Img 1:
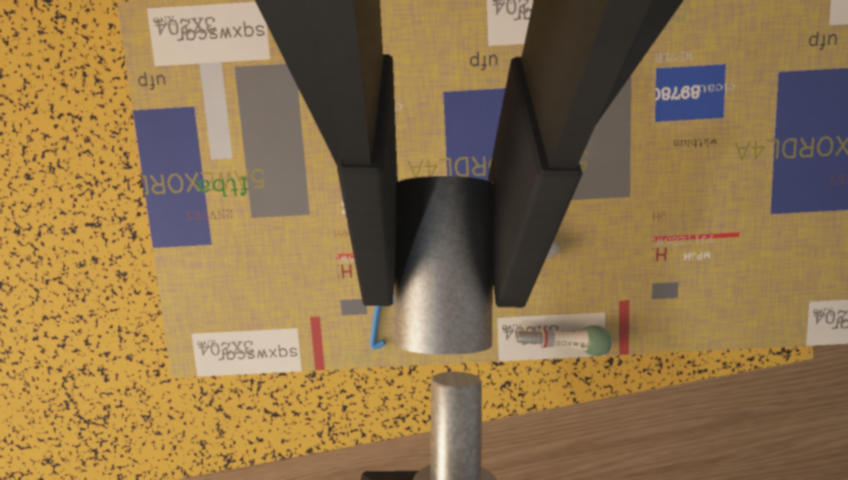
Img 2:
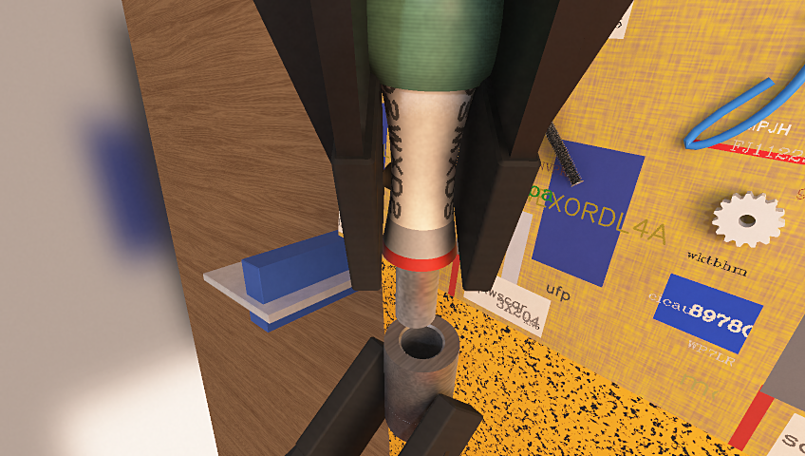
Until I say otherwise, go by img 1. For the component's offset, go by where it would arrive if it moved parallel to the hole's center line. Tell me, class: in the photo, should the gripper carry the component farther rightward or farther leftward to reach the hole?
It should carry it farther leftward.
